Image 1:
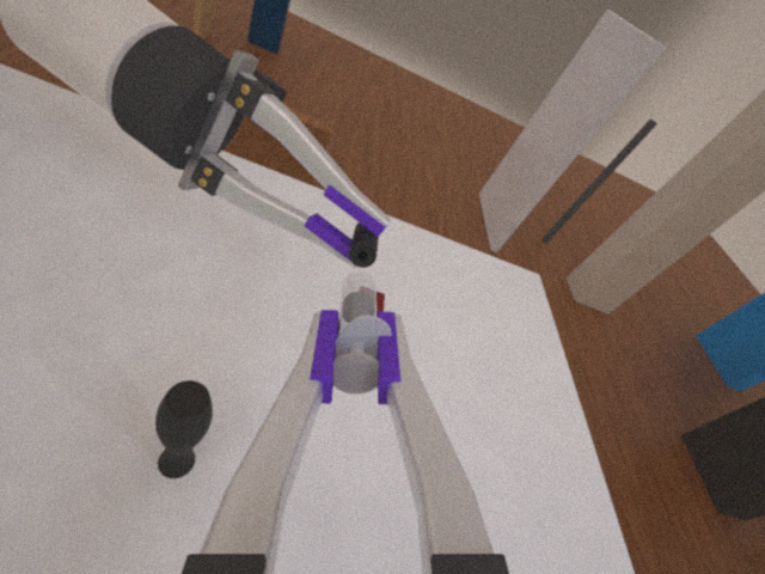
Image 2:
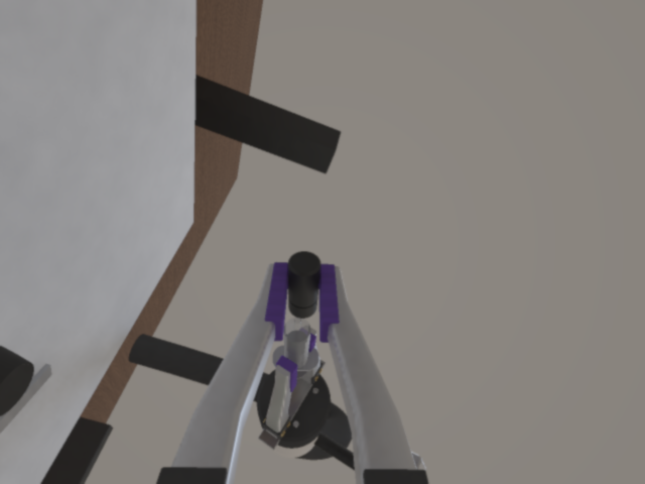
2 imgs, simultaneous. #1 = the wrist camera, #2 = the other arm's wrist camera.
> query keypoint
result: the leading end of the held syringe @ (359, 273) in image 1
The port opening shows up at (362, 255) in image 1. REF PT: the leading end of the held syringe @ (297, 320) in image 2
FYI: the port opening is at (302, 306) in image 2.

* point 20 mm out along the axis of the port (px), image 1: (359, 271)
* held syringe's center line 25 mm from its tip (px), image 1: (358, 300)
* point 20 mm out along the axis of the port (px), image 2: (301, 325)
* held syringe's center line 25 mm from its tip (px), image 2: (296, 338)
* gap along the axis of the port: 16.5 mm
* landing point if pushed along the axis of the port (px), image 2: (298, 304)
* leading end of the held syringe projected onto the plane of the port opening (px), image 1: (361, 260)
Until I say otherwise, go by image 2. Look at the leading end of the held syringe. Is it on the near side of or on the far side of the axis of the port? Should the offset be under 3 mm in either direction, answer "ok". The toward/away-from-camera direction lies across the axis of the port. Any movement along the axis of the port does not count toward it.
ok
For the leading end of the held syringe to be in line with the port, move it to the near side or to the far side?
near side
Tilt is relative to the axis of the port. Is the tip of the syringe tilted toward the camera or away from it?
toward
